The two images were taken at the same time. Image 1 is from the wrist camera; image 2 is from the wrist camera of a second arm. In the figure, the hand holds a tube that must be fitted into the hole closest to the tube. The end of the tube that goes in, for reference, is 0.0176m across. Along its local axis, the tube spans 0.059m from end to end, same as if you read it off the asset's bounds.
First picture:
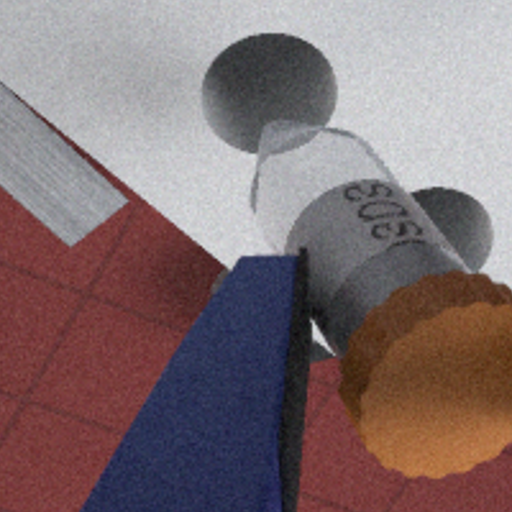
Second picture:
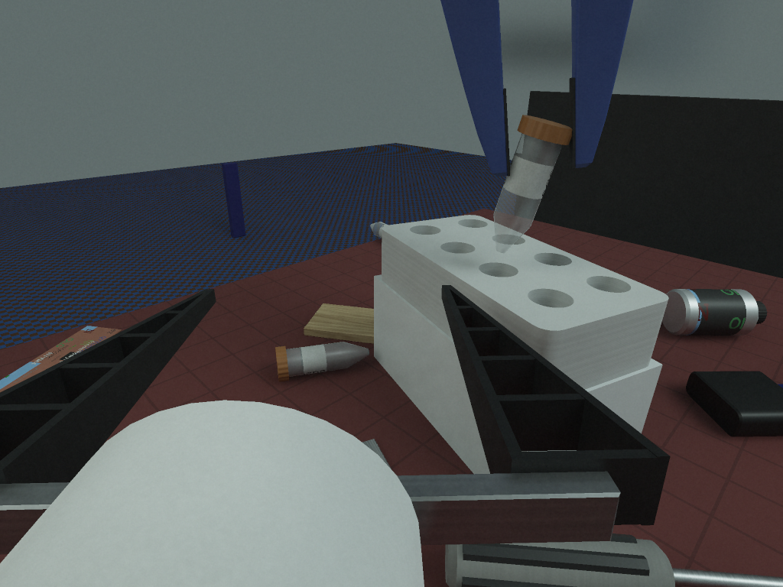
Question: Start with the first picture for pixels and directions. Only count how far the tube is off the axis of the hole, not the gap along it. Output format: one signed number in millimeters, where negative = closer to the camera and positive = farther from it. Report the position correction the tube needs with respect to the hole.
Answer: -0.9
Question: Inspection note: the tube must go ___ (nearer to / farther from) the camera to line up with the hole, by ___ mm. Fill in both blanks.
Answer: Nearer to, 0.9 mm
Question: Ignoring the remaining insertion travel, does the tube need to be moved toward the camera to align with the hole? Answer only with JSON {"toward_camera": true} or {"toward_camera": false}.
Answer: {"toward_camera": true}
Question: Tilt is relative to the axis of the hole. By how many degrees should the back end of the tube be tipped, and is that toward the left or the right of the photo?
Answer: 12°, toward the left.
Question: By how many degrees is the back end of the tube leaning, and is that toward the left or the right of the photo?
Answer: 12°, toward the right.
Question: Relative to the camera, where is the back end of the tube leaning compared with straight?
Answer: Away from the camera
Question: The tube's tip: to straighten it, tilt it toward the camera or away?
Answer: Away, by 2°.
